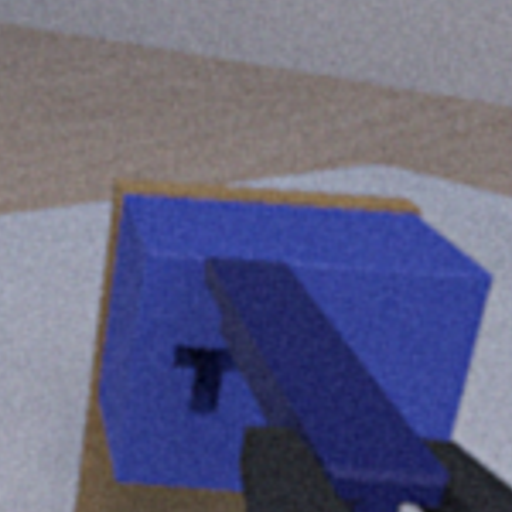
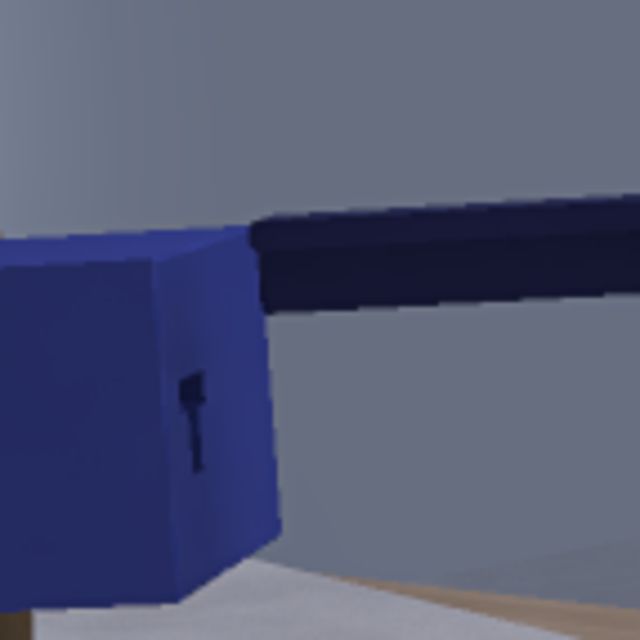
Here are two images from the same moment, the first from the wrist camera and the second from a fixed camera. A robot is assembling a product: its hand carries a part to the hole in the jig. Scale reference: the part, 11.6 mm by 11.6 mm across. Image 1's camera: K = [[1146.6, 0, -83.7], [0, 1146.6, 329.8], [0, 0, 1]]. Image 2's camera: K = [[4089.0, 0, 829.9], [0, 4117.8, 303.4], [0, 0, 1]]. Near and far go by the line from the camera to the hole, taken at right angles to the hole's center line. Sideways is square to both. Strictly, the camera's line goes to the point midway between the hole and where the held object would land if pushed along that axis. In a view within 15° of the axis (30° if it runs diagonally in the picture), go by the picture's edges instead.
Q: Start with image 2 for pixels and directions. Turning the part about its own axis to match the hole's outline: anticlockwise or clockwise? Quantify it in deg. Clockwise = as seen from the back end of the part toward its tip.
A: 0°
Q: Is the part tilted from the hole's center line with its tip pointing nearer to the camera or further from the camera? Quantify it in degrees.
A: 0°
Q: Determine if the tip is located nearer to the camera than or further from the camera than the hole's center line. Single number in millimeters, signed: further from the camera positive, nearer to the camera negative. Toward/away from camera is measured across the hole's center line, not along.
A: -1.6
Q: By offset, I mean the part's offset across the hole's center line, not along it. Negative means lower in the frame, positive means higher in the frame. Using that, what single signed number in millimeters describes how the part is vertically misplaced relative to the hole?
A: +18.9 mm
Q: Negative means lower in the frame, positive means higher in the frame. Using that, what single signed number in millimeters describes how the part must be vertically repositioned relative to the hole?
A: -18.9 mm
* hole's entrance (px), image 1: [207, 381]
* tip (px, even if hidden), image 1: [238, 293]
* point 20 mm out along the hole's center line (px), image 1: [231, 436]
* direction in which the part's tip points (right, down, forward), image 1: [0.06, -0.37, 0.93]
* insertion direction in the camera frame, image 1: [0.06, -0.37, 0.93]
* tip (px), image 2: [260, 266]
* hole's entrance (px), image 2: [194, 424]
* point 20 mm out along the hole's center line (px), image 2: [353, 415]
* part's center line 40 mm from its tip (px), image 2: [581, 248]
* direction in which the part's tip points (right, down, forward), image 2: [-0.99, 0.05, 0.10]
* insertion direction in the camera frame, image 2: [-0.99, 0.05, 0.10]
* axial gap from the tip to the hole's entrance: 9.8 mm
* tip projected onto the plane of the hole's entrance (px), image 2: [182, 270]
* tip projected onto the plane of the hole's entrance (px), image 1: [226, 272]
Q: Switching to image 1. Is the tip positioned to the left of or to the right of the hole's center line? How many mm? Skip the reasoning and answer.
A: right, 10.3 mm
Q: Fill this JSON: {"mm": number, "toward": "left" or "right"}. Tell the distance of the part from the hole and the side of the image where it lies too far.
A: {"mm": 10.3, "toward": "right"}
